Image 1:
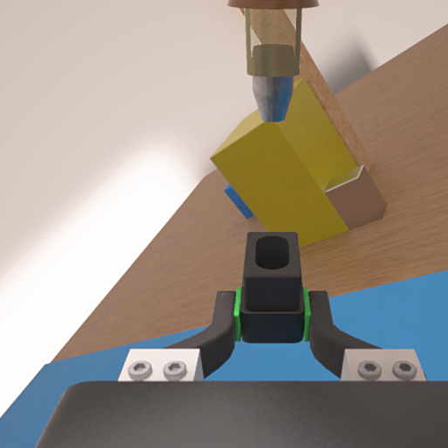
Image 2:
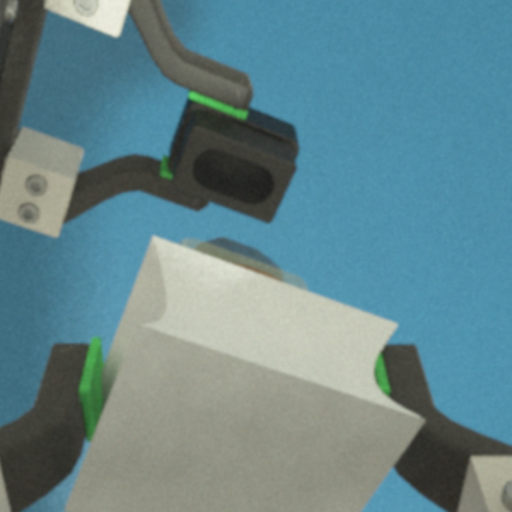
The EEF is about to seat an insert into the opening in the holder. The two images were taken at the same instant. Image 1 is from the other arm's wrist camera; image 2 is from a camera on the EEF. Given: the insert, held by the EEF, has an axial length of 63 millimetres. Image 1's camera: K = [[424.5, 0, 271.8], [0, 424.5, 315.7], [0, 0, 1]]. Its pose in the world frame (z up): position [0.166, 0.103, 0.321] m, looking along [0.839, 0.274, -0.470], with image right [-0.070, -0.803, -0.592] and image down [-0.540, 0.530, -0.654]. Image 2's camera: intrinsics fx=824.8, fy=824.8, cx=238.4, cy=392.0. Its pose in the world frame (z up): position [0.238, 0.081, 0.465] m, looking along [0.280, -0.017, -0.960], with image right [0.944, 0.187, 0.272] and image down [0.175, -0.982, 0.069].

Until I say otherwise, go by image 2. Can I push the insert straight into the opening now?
Yes. It's lined up and straight, so slide it straight in.
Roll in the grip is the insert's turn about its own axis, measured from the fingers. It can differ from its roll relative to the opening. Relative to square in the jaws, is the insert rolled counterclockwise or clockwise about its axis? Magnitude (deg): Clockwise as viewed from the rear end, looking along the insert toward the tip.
22° clockwise
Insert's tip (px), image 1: [273, 115]
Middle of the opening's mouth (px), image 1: [272, 251]
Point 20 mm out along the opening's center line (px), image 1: [272, 186]
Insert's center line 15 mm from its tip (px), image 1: [273, 43]
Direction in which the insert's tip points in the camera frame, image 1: [0.00, 0.77, 0.63]
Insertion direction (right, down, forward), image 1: [0.00, 0.78, 0.62]
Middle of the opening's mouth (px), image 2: [233, 177]
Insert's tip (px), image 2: [236, 255]
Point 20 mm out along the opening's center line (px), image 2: [234, 214]
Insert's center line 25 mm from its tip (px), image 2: [236, 322]
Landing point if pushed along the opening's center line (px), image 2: [234, 178]
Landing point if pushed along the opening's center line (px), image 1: [272, 251]
